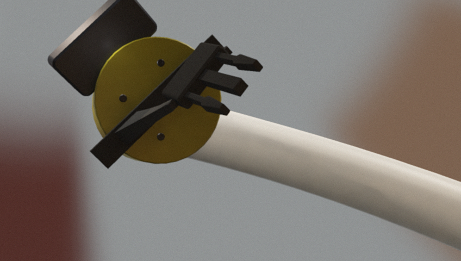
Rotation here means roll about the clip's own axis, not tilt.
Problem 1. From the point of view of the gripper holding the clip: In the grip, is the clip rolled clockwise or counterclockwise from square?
clockwise
